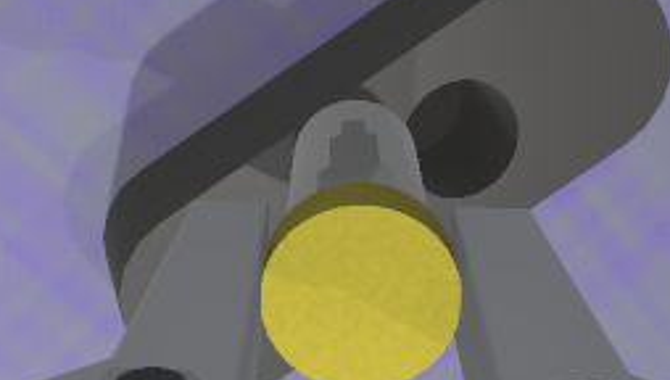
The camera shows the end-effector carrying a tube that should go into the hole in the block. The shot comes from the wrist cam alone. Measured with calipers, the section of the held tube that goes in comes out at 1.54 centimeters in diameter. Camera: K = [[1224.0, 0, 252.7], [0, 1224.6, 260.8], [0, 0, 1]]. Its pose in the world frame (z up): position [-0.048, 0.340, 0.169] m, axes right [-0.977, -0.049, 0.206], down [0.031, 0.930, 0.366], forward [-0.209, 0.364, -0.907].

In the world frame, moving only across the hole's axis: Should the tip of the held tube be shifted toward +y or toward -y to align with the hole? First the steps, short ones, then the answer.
Move to the right ≈ 15.4 mm, along [-1.00, -0.05, 0.00]
Move toward the bottom of the picture ≈ -0.4 mm, along [-0.05, 1.00, 0.00]
y: 15.4 × -0.05 + -0.4 × 1.0 = -1.2 mm
So: -y
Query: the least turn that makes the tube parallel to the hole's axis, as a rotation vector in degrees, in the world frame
[0, -16, 0]
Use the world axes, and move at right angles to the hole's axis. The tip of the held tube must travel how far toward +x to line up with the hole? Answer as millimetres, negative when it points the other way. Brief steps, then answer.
Move to the right ≈ 15.4 mm, along [-1.00, -0.05, 0.00]
Move toward the bottom of the picture ≈ -0.4 mm, along [-0.05, 1.00, 0.00]
x: 15.4 × -1.0 + -0.4 × -0.05 = -15.4 mm
So: -15.4
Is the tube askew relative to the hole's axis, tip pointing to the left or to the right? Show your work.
Tip at [354, 157]
30 mm back along its center line: [357, 238]
If it were straight, that would be at [434, 240]
The difference has a component of 74.2 px to the left
At about 9.19 px/mm, that's 74.2 / 9.19 = 8.1 mm
Its rear end leans asin(8.1 / 30) = 16° that way, so its tip points to the right
So: Right
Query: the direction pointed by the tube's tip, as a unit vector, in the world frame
[-0.27, 0.00, -0.96]
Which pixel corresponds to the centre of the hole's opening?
[460, 140]
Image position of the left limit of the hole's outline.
[401, 143]
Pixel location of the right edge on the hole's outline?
[518, 136]
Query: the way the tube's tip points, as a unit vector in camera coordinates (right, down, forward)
[0.07, -0.36, 0.93]
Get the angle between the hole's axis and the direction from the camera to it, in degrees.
27 degrees
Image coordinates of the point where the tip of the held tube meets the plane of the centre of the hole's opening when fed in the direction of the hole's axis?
[347, 150]
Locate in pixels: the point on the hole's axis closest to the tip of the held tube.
[469, 147]
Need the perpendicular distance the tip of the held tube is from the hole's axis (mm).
15.5 mm
